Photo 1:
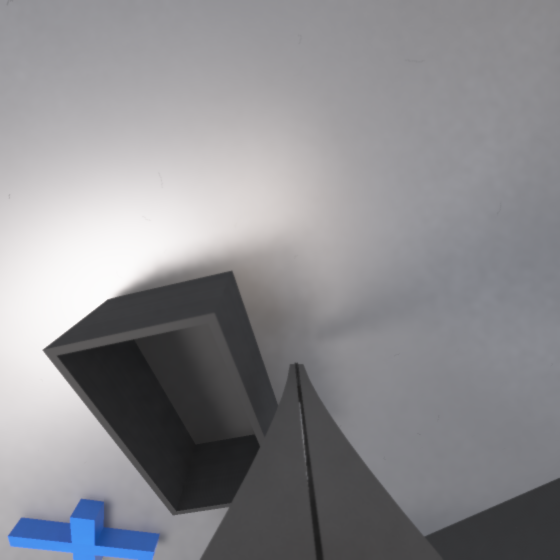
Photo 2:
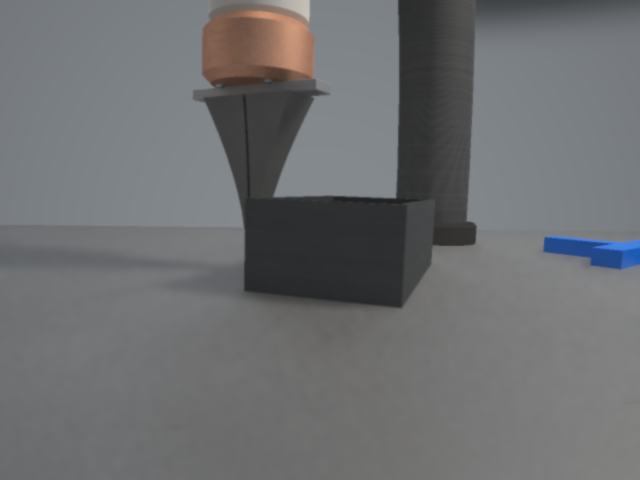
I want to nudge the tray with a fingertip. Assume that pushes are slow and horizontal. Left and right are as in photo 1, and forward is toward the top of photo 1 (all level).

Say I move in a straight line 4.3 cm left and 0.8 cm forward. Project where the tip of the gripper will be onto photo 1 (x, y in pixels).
(216, 359)

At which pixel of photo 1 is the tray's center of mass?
(203, 393)

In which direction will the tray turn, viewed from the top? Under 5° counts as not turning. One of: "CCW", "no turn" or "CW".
CCW
